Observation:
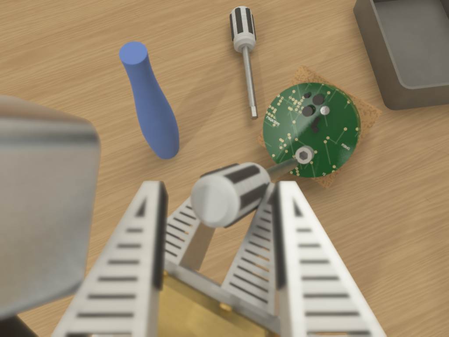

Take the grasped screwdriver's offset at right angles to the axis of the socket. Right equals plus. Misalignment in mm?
2.0 mm

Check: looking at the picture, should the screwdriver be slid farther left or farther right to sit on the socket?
Farther left

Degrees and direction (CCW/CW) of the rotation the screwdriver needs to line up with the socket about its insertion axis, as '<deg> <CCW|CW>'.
22 CW

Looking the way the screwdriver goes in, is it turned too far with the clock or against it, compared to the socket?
Against it

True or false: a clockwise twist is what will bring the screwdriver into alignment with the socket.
True

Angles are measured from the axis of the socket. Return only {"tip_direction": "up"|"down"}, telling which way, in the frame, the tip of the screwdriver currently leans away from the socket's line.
{"tip_direction": "down"}

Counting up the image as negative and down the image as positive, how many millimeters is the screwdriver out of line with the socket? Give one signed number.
-1.8 mm

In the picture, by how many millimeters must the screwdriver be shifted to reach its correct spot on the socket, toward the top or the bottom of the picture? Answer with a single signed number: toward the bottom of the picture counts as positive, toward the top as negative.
+1.8 mm

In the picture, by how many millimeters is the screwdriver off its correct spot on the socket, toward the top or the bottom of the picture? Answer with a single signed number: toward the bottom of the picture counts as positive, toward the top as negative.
-1.8 mm
